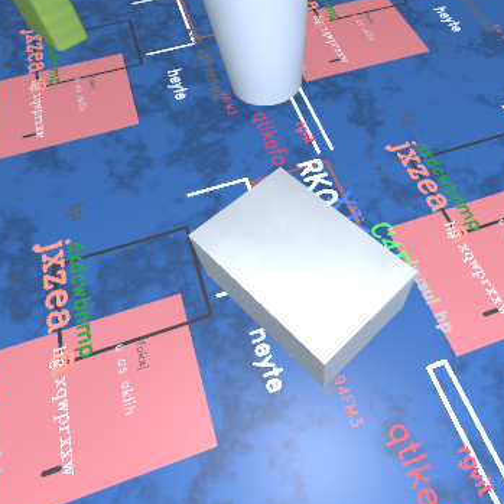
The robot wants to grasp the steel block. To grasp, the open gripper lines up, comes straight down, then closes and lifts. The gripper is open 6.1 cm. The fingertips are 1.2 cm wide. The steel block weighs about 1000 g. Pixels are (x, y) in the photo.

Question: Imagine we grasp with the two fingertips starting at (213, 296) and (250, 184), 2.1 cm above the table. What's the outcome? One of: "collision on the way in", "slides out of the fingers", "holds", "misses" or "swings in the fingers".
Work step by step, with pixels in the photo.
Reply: Way in: clear.
The fingers overlap it by 1.1 cm from their tips.
They meet a corner or a slope.
That's too steep for friction to hold.
Answer: slides out of the fingers
